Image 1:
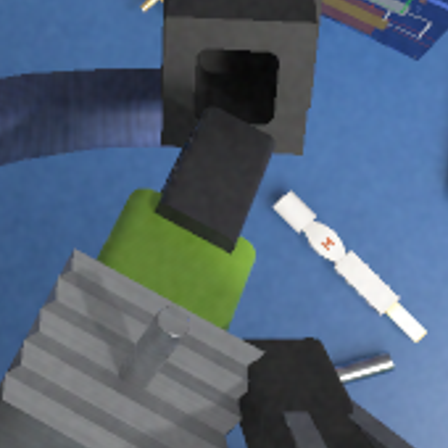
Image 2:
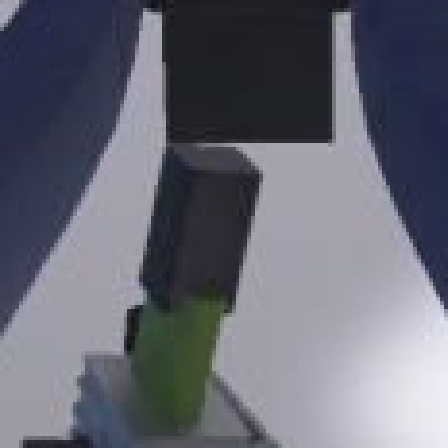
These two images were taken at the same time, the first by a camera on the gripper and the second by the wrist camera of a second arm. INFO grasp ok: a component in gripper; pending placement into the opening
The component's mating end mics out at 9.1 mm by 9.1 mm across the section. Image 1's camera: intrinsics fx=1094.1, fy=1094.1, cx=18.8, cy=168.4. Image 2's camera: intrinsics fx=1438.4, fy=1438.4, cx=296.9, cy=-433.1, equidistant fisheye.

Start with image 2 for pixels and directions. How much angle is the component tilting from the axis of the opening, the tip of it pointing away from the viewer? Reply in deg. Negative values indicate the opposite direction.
+12.5
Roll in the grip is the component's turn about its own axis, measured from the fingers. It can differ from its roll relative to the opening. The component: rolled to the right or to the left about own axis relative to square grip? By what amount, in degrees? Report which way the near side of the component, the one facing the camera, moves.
18.1 deg right
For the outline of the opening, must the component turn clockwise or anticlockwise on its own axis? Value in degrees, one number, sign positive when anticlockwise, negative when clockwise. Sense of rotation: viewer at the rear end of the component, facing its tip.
+22.8
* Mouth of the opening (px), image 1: (235, 87)
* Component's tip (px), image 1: (228, 145)
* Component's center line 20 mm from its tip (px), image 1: (176, 261)
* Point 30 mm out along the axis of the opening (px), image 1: (225, 219)
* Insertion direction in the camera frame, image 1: [0.20, -0.49, 0.85]
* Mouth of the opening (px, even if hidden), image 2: (251, 104)
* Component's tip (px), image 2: (214, 157)
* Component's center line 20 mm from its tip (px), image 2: (181, 313)
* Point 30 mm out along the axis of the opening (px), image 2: (255, 317)
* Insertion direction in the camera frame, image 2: [0.00, -0.99, -0.13]
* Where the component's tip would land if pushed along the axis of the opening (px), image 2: (212, 105)
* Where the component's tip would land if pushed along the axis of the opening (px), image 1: (230, 118)
